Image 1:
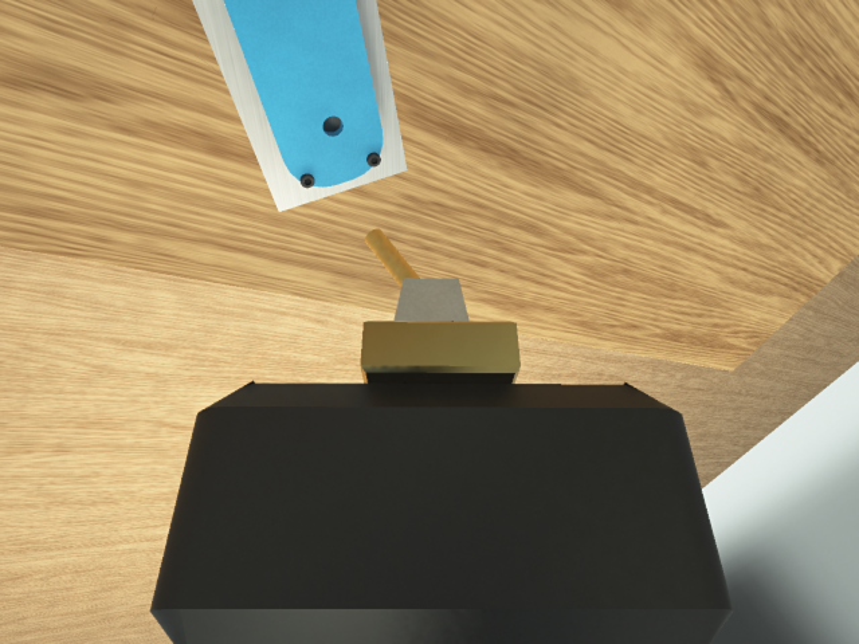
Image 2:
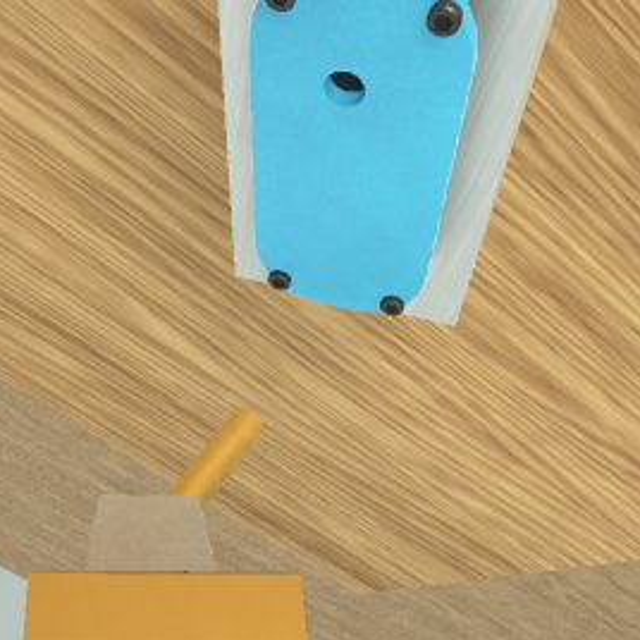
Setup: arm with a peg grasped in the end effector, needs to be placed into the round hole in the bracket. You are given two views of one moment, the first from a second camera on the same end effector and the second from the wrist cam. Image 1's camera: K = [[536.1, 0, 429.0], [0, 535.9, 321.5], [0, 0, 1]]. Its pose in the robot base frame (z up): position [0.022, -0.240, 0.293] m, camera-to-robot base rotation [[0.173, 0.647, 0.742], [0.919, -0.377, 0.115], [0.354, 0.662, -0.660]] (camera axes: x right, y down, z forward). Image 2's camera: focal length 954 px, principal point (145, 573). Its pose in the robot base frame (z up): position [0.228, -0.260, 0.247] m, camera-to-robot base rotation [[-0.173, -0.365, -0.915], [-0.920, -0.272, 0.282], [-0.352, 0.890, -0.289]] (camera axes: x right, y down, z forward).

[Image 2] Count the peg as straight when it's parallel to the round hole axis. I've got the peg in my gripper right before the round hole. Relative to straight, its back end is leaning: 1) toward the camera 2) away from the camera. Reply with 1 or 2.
1
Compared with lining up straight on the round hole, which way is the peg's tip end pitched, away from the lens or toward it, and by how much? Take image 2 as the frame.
Away from the lens, 11°
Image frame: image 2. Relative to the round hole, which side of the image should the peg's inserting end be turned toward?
Left
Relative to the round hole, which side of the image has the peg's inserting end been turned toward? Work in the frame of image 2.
Right
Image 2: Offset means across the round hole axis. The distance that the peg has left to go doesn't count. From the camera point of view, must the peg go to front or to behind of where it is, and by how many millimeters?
To behind, 1.1 mm
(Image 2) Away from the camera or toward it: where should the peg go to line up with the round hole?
Away from it
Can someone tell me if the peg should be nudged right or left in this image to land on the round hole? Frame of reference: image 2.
It should be nudged left.
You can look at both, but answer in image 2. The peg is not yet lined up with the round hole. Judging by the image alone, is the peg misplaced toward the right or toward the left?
Toward the right
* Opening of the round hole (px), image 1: (333, 126)
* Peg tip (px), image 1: (373, 236)
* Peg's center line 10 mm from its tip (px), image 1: (394, 262)
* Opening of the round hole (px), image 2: (344, 89)
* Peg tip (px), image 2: (248, 422)
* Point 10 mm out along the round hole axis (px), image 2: (326, 135)
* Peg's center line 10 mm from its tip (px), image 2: (212, 468)
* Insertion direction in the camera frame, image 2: [0.35, -0.89, 0.29]
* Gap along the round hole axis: 63.6 mm
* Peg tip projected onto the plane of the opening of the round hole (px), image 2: (373, 94)
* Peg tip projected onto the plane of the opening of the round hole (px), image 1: (319, 130)
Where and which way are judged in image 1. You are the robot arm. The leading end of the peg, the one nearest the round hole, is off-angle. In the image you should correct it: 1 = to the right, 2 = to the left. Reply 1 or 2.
1
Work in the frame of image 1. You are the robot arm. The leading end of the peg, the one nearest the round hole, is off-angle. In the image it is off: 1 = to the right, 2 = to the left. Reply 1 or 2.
2
